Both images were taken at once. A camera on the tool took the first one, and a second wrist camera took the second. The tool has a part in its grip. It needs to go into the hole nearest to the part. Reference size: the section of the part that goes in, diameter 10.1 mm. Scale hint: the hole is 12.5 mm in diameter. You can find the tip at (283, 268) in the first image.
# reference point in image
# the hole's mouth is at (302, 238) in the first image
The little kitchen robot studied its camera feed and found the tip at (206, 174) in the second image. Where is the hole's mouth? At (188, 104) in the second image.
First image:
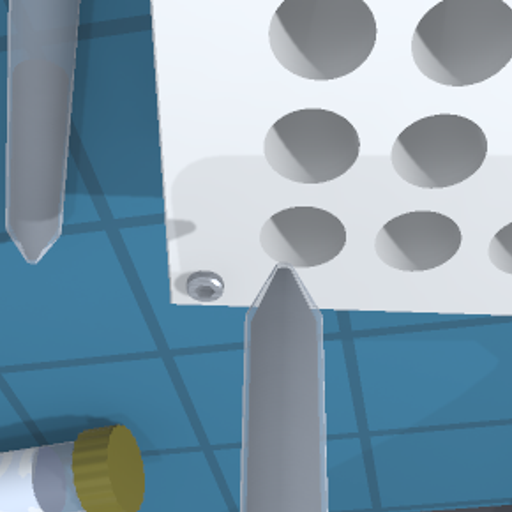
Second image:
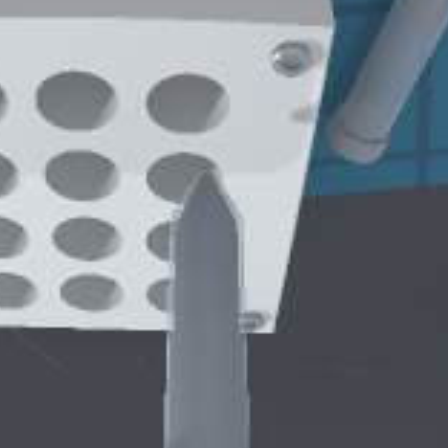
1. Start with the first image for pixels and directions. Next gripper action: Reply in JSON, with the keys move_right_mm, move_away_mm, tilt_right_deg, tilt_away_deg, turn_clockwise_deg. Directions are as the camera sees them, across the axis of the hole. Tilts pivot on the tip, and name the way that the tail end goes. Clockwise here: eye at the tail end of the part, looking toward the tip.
{"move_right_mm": 2.7, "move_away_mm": 4.7, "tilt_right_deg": 0, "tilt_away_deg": 0, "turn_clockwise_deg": 0}
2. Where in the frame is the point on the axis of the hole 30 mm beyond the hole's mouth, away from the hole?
(305, 410)
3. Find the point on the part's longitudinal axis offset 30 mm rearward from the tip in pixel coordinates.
(283, 458)
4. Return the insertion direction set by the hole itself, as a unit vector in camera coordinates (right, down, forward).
[0.00, -0.84, 0.55]
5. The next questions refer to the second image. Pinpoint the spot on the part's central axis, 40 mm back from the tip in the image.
(206, 421)
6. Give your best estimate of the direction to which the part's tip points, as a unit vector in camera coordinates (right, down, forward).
[0.00, -0.84, 0.55]
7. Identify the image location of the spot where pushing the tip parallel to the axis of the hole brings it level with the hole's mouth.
(206, 126)
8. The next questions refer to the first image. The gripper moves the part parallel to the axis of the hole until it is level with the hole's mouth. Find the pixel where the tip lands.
(283, 214)
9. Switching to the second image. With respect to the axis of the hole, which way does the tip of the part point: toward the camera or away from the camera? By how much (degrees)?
0 deg
